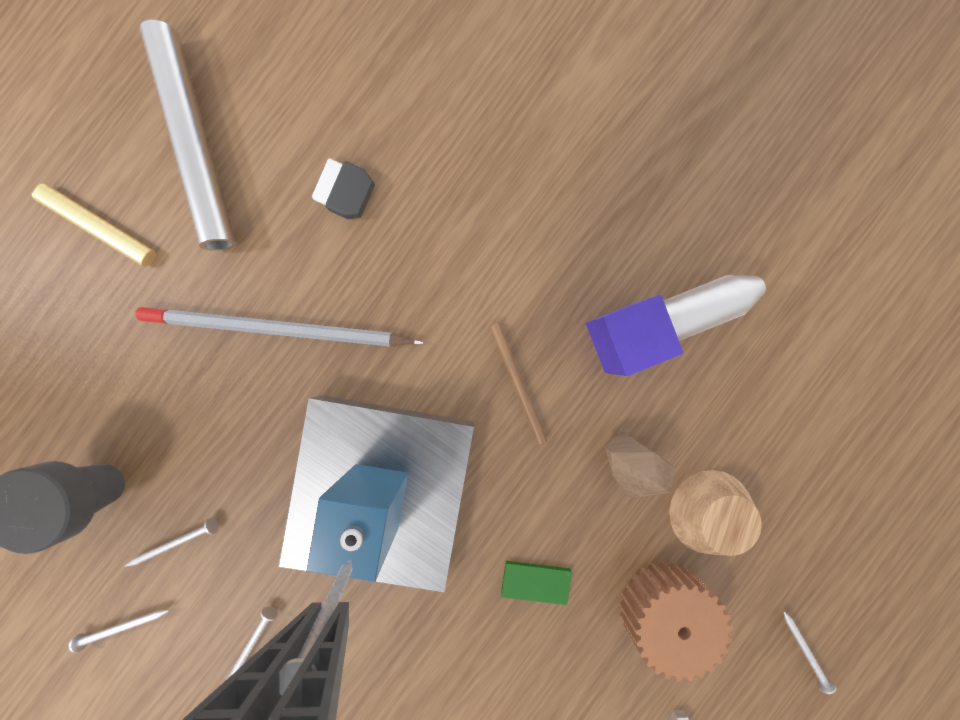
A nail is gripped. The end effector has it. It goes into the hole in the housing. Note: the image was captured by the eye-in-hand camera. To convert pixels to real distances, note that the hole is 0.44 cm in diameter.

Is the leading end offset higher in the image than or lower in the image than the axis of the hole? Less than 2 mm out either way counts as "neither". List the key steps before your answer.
Leading end at (350, 559), hole at (350, 540)
Gap along the axis ≈ 11.8 mm
Pushed straight in, it lands at (360, 543)
Its miss has a component of 2.9 px toward the bottom of the picture
Scale that way ≈ 2.62 px/mm
Offset = 2.9 / 2.62 = 1.1 mm
Answer: neither

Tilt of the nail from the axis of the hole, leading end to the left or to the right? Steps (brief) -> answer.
Leading end at (350, 559)
30 mm back along its center line: (324, 618)
If it were straight, that would be at (315, 618)
The difference has a component of 9.1 px to the right
At about 3.75 px/mm, that's 9.1 / 3.75 = 2.4 mm
Its tail end leans asin(2.4 / 30) = 5° that way, so its leading end points to the left
Answer: left

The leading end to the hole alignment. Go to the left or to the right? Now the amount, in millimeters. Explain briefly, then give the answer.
Leading end at (350, 559), hole at (350, 540)
Gap along the axis ≈ 11.8 mm
Pushed straight in, it lands at (360, 543)
Its miss has a component of 9.5 px to the right
Scale that way ≈ 2.67 px/mm
Offset = 9.5 / 2.67 = 3.6 mm
Answer: 3.6 mm left
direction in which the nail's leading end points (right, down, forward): [-0.11, -0.02, 0.99]
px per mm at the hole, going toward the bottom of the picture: 2.6
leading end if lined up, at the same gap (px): (340, 556)
